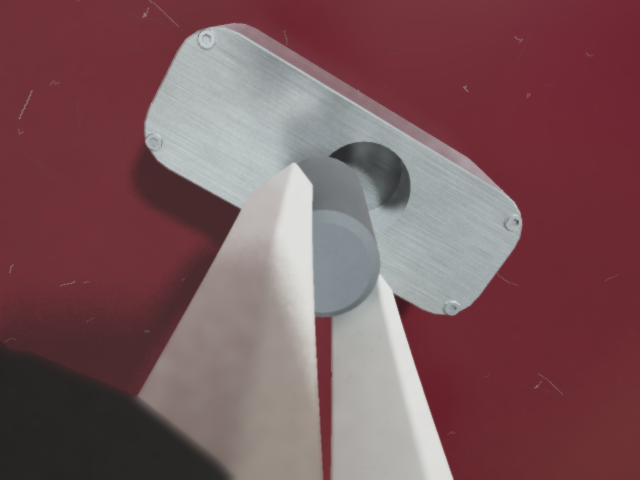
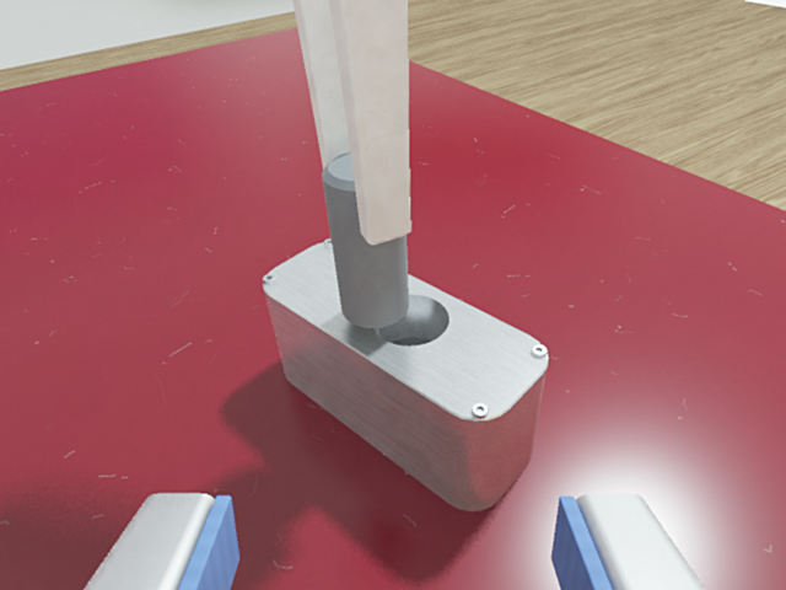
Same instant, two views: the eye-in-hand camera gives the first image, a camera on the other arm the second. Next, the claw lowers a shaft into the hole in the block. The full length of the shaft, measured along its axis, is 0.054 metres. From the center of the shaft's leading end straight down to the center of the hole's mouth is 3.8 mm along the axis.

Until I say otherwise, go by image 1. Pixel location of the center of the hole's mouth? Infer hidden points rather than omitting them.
(363, 188)
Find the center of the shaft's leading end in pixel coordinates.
(320, 196)
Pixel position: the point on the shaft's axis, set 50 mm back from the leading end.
(322, 261)
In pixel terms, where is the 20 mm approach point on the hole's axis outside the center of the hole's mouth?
(368, 209)
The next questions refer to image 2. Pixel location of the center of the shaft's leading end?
(375, 309)
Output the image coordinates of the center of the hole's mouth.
(410, 319)
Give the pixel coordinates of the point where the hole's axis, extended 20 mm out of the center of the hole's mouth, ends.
(408, 272)
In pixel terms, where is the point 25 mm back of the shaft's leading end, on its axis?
(369, 249)
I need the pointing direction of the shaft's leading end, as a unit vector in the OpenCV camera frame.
[0.05, 0.78, 0.63]
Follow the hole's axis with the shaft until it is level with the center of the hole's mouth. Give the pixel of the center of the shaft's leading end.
(376, 317)
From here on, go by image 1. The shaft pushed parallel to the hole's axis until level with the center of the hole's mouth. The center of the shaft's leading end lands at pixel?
(320, 192)
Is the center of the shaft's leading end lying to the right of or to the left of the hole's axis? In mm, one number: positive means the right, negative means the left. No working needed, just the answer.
-12.0
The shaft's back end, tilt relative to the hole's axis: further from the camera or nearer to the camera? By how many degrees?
0.0°
